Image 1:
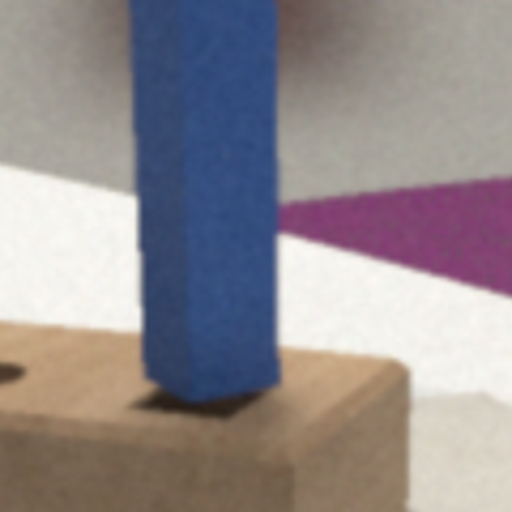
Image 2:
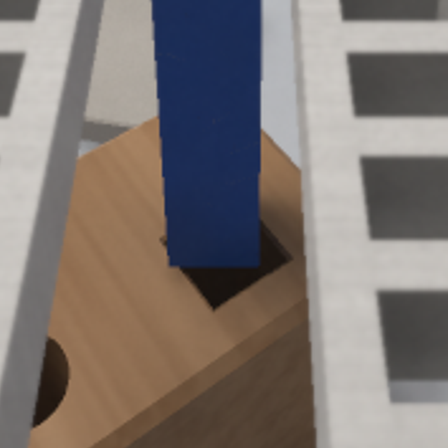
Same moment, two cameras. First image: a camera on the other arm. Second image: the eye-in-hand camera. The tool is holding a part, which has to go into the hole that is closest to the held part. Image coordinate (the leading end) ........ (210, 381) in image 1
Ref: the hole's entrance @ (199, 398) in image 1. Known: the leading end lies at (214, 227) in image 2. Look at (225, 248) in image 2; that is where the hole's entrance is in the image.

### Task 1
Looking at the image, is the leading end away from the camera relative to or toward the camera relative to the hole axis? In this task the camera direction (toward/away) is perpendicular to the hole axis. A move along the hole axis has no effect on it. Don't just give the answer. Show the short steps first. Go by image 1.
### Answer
Image 1: leading end at (210, 381), hole at (199, 398)
Image 2: leading end at (214, 227), hole at (225, 248)
Let g be the gap along the axis, d the offset away from image 1's camera, and s the offset to the right in image 1
s ≈ 1.6 mm
In image 1 it looks 2.1 mm out along the axis: 0.96 g + 0.29 d = 2.1
In image 2 it looks -1.6 mm across the axis (right is positive): -0.86 d + 0.51 s = -1.6
Solving: g = 1.3 mm, d = 2.8 mm
Answer: Away
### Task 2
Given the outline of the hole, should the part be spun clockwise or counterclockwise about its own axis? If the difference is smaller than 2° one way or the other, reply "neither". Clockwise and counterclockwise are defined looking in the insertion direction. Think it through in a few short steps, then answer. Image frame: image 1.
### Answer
Across its leading end, its midline runs from (166, 389) to (254, 373)
Matched to the hole, that would run from (189, 395) to (231, 368)
So it's rolled about 36° clockwise
Answer: Counterclockwise
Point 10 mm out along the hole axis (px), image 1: (197, 323)
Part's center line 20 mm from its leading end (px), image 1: (207, 232)
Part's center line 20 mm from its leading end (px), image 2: (212, 138)
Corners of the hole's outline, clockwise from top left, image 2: (163, 239), (236, 196), (288, 258), (213, 307)
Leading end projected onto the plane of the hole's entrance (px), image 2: (214, 233)
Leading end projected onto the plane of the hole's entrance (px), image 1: (211, 391)
